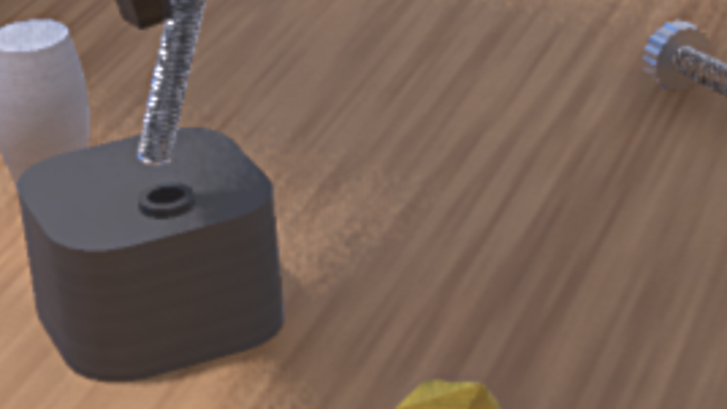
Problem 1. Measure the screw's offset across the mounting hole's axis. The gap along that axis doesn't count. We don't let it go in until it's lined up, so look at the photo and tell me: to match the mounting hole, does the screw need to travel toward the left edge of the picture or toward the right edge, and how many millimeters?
Toward the right edge, 1.2 mm
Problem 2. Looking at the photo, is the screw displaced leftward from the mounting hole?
Yes
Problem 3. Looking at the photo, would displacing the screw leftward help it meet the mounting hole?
No
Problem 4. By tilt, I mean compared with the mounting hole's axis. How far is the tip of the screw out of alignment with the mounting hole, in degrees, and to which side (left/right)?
17 degrees, left
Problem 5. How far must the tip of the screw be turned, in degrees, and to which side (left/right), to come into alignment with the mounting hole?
17 degrees, right
